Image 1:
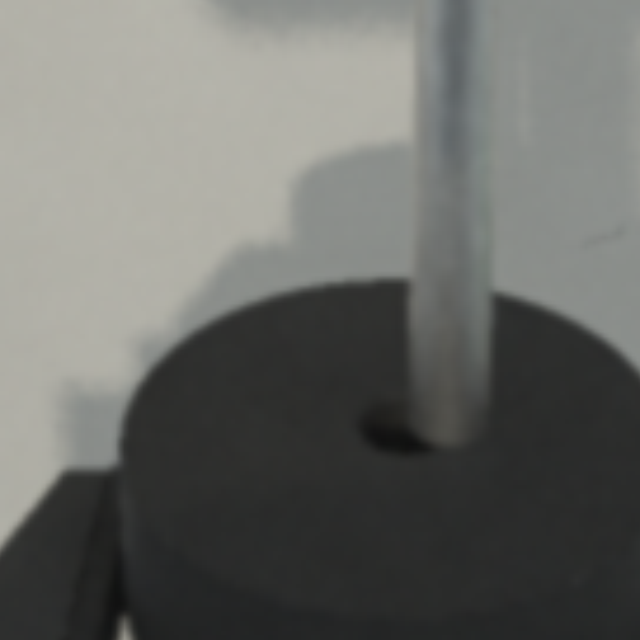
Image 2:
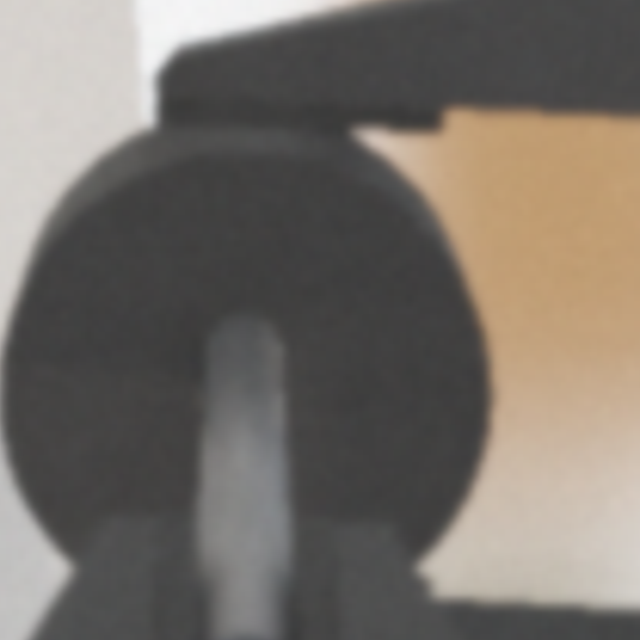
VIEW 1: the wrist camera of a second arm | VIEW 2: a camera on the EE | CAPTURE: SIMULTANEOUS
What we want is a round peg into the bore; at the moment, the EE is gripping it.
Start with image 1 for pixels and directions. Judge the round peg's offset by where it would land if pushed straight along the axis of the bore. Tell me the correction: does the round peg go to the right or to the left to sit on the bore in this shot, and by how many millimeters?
To the left, 3 millimeters

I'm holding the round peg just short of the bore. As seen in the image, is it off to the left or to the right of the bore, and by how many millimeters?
To the right, 3 mm
